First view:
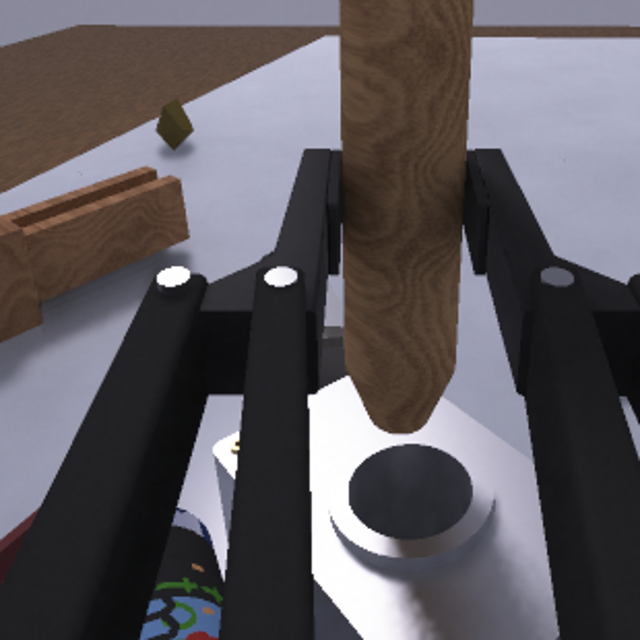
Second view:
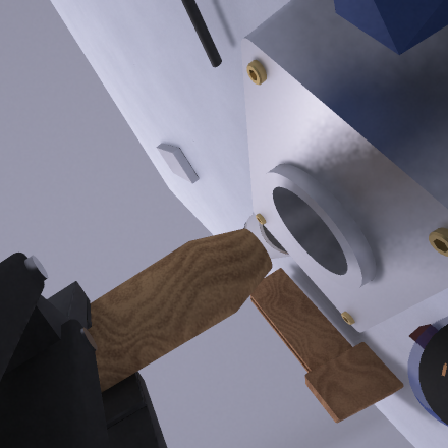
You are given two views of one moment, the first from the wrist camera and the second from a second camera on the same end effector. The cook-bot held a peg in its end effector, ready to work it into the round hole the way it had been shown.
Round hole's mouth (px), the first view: (409, 488)
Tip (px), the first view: (398, 411)
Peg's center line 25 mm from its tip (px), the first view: (400, 319)
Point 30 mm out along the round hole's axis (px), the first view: (400, 367)
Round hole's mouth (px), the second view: (307, 231)
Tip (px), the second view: (256, 249)
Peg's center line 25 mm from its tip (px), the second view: (180, 295)
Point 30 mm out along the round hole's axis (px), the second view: (204, 298)
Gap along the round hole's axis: 10 mm
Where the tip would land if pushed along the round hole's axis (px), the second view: (288, 227)
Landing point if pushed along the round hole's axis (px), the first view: (401, 448)

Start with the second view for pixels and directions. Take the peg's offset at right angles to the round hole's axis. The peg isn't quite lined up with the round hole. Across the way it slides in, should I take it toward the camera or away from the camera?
toward

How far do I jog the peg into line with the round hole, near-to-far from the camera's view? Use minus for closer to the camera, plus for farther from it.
-11 mm

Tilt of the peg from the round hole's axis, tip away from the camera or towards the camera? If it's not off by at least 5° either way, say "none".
Away

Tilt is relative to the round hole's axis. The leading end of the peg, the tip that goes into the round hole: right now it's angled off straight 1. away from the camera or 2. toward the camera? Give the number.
1

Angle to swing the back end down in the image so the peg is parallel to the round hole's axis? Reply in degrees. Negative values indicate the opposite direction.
2

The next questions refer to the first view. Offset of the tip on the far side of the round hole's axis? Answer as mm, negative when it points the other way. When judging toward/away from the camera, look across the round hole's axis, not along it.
12

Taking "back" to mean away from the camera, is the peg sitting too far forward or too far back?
too far back

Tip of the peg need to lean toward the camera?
Yes
